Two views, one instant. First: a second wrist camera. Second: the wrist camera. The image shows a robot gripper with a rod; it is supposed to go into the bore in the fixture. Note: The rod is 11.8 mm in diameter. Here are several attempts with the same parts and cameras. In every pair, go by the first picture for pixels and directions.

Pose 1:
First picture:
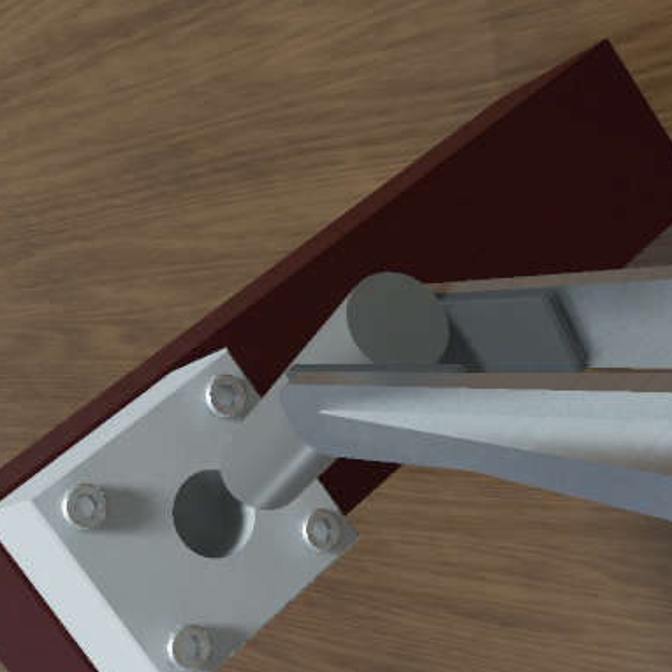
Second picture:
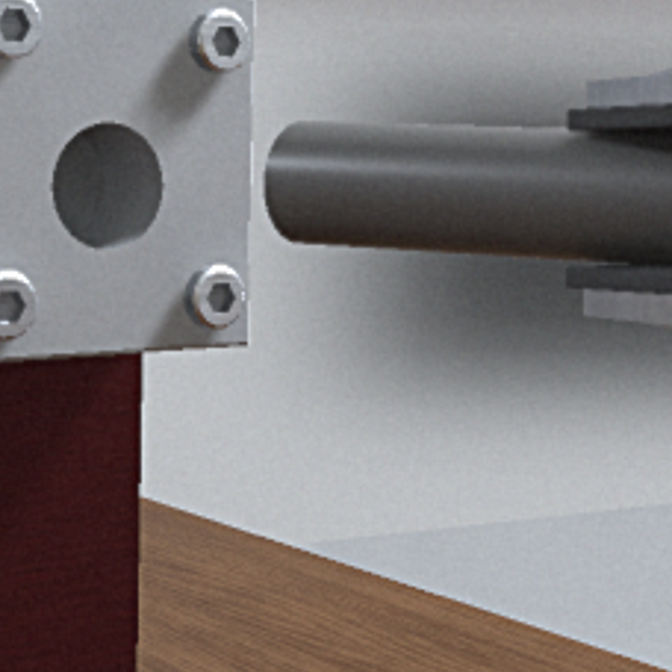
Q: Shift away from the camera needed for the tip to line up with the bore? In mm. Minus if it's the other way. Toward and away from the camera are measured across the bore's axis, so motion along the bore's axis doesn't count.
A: 2.8
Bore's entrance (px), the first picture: (214, 513)

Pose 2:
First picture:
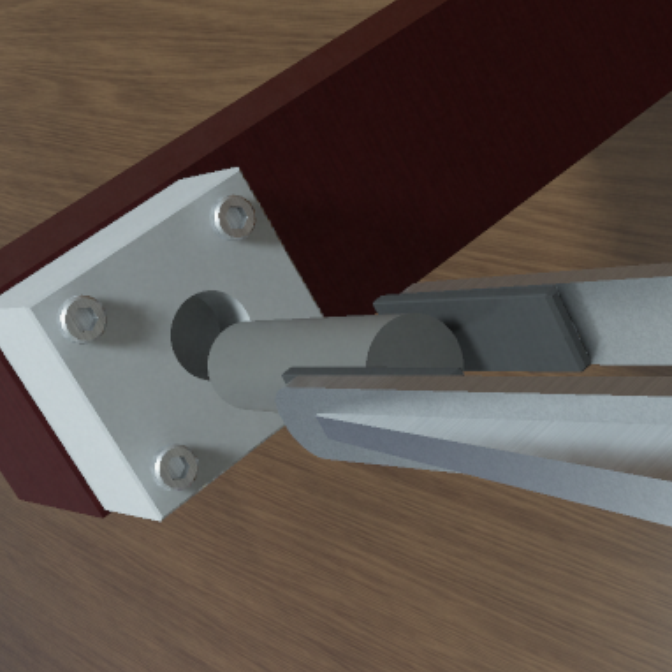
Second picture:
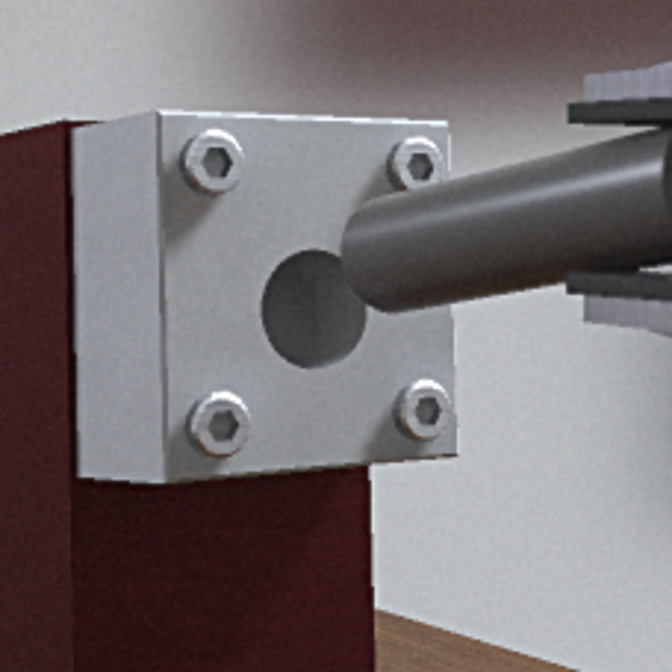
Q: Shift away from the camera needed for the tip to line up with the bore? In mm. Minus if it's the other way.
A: 3.3
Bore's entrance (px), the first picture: (212, 335)

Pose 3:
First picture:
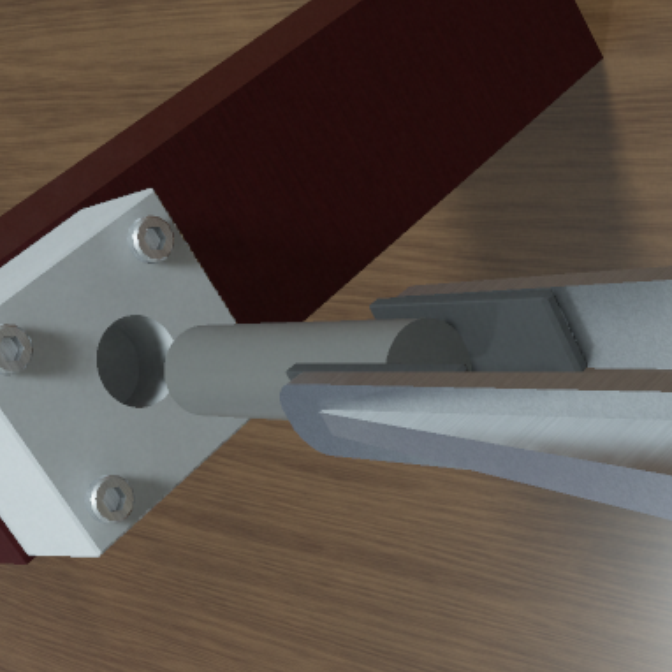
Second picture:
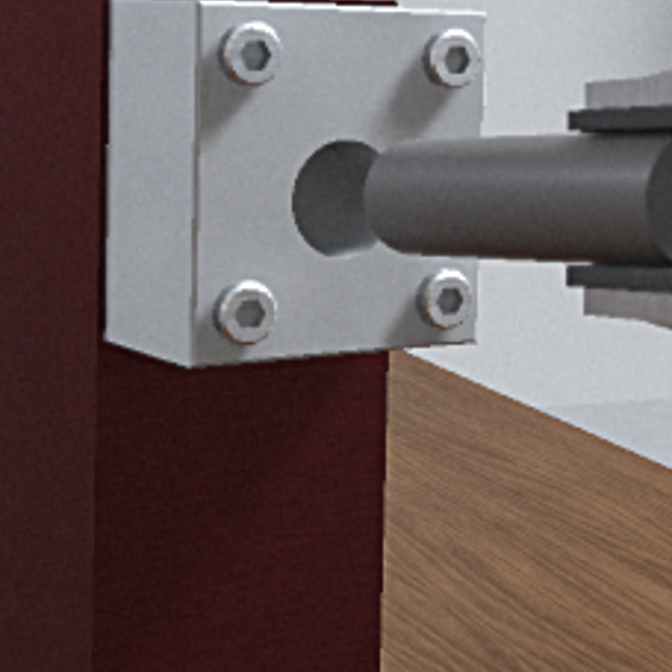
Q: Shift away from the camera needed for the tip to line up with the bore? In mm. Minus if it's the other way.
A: 0.6
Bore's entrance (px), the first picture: (138, 361)

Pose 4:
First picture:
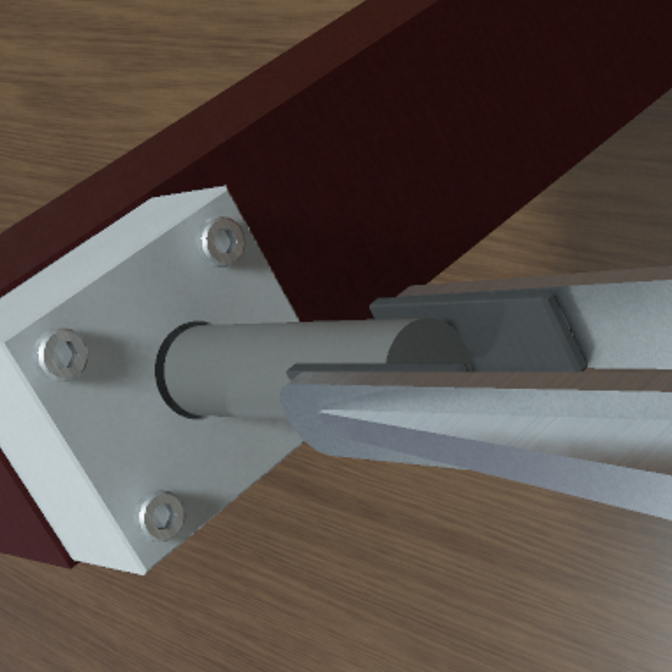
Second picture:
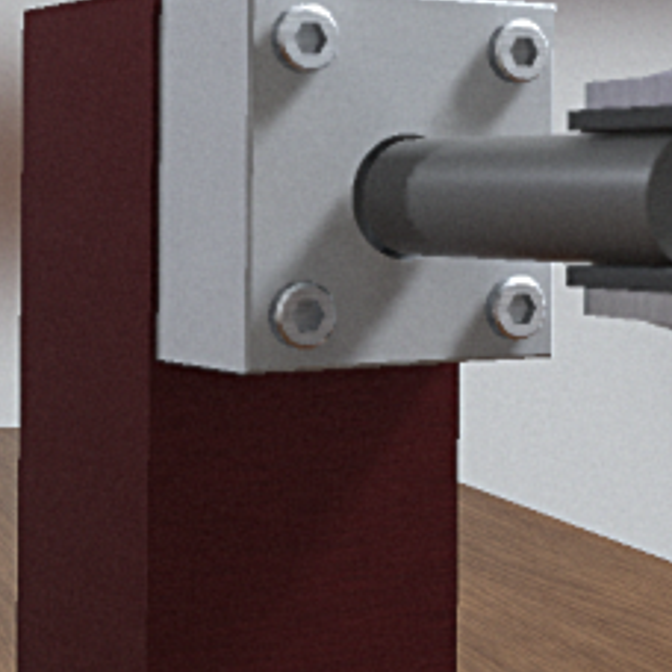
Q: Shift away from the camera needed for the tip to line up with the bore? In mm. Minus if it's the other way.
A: 0.0
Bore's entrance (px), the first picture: (198, 370)

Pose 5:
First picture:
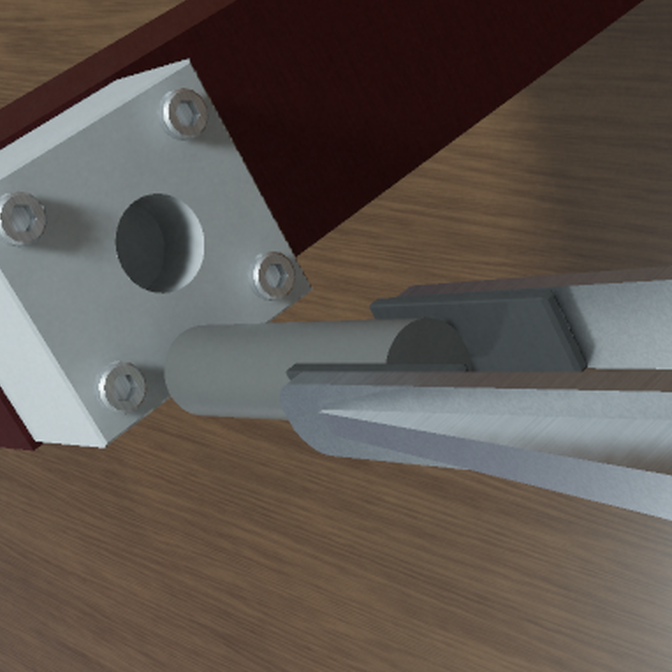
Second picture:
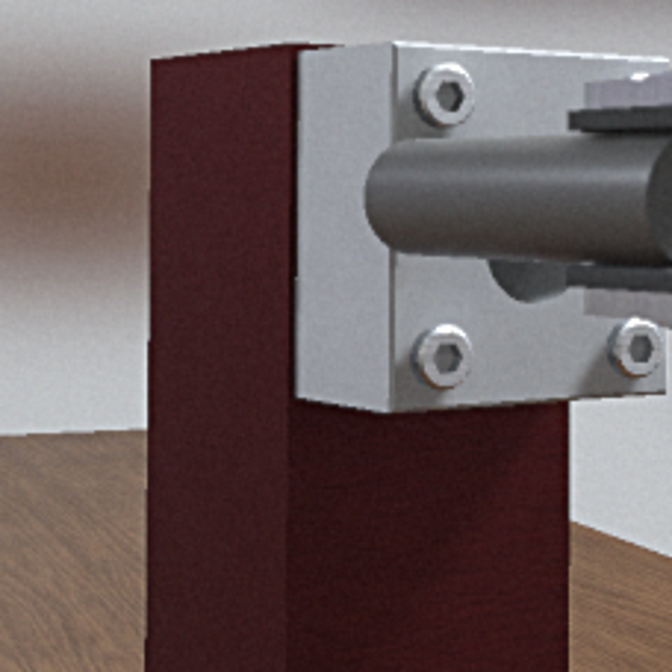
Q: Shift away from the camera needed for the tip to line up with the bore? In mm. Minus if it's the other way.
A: -3.8
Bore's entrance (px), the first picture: (160, 243)
